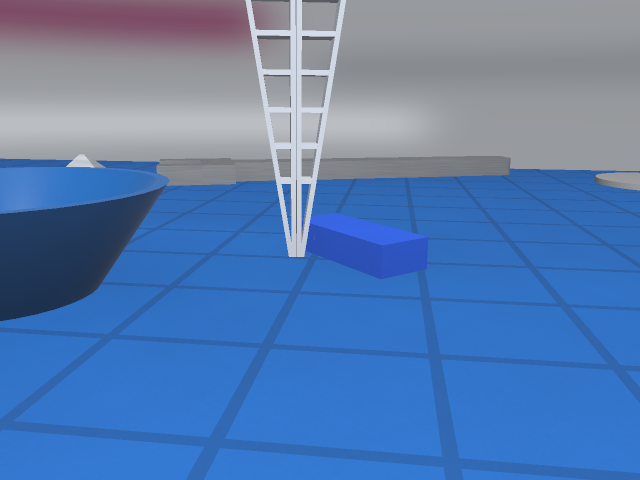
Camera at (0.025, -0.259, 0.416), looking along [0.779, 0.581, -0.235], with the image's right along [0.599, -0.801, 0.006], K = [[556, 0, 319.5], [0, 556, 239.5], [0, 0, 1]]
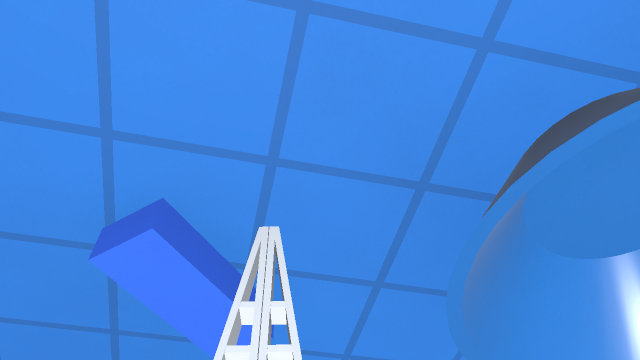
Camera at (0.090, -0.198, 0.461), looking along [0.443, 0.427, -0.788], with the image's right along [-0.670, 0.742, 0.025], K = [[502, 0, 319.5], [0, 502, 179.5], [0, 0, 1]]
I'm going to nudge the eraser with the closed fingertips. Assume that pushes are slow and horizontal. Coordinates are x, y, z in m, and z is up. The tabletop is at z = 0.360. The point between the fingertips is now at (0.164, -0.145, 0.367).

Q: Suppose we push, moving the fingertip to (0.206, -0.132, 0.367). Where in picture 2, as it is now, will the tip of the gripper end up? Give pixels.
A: (217, 328)

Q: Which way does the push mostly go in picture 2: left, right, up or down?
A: down

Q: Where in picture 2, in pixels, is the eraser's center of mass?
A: (191, 286)

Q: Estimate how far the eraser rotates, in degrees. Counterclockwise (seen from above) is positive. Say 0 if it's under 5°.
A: -31

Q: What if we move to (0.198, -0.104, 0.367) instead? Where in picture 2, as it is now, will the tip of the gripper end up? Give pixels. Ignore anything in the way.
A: (302, 349)

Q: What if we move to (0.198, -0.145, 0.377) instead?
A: (190, 327)
